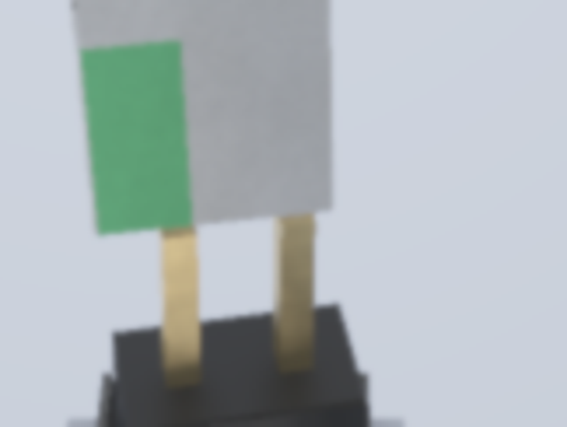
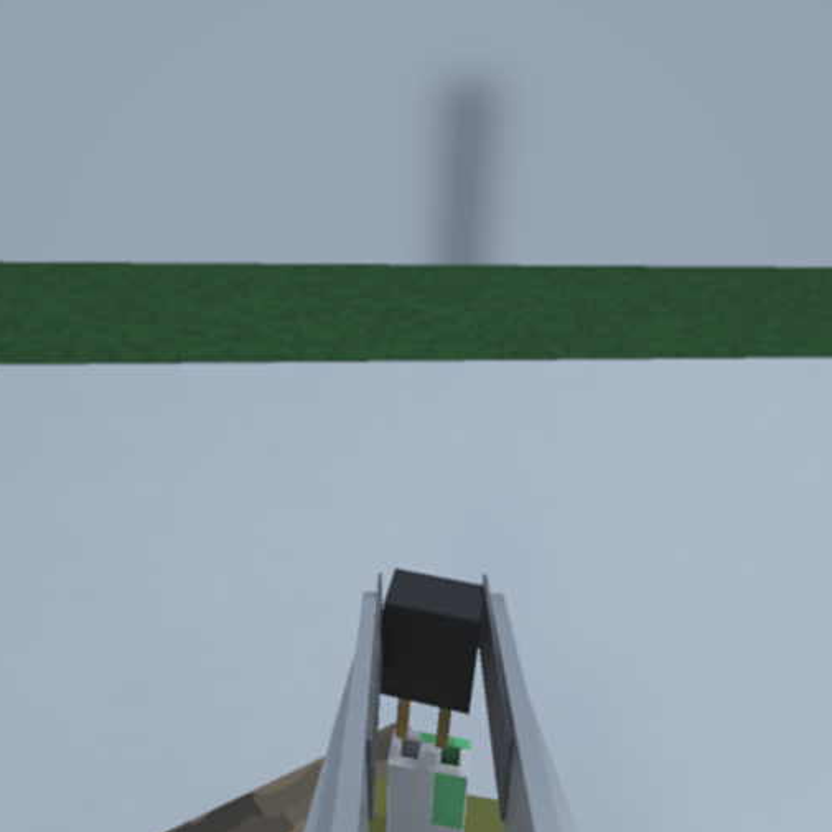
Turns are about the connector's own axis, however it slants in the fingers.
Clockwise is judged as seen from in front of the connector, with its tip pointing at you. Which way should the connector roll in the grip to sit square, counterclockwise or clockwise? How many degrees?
12° clockwise

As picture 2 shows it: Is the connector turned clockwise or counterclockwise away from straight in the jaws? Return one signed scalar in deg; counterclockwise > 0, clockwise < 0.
-12

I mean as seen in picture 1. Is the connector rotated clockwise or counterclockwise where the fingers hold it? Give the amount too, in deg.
12° counterclockwise
